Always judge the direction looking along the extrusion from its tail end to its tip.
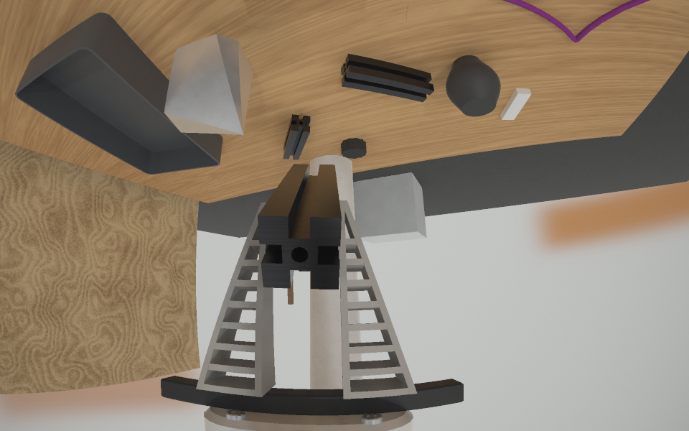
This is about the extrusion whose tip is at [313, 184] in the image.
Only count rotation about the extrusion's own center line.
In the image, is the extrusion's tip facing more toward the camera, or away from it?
Away
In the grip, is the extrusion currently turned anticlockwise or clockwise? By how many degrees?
2.9° clockwise
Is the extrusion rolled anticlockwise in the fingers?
No
